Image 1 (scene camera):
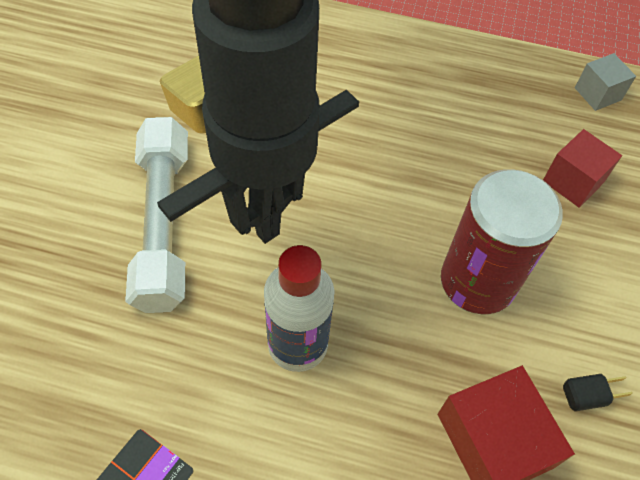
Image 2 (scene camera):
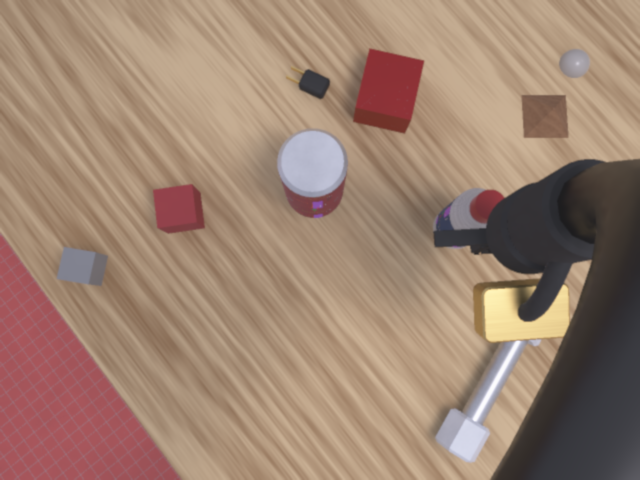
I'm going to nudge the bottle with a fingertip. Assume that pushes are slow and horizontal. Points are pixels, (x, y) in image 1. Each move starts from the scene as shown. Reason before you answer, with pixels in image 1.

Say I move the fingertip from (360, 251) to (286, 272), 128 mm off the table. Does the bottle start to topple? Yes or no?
Center of mass: (298, 313)
The push is 128 mm up, and the edge of the base is 24 mm past the center of mass.
Tipping takes table friction over about 0.2, and most tables have more.
Answer: Yes

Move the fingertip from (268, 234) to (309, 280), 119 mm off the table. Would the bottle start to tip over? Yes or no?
Center of mass: (298, 313)
The push is 119 mm up, and the edge of the base is 24 mm past the center of mass.
Tipping takes table friction over about 0.2, and most tables have more.
Answer: Yes
